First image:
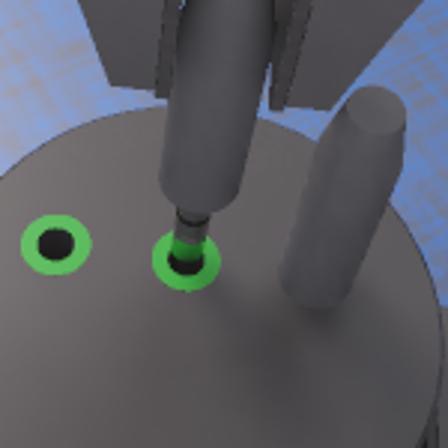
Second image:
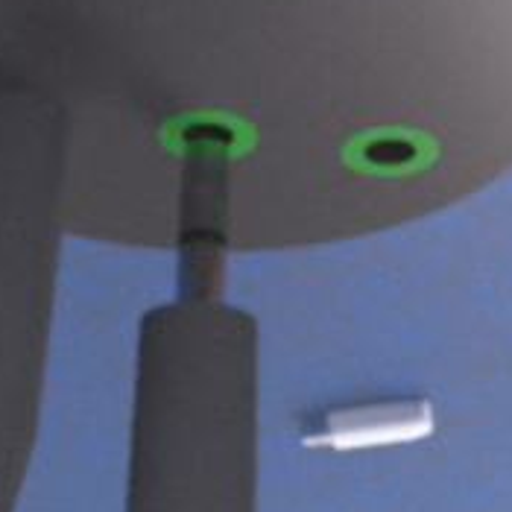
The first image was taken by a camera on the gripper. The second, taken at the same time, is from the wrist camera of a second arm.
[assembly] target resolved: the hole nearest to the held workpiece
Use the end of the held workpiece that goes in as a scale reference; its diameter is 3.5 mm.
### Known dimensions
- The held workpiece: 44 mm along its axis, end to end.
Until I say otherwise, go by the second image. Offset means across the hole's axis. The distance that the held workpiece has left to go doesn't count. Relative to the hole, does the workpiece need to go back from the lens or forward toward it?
Forward toward the lens, 1.1 mm.
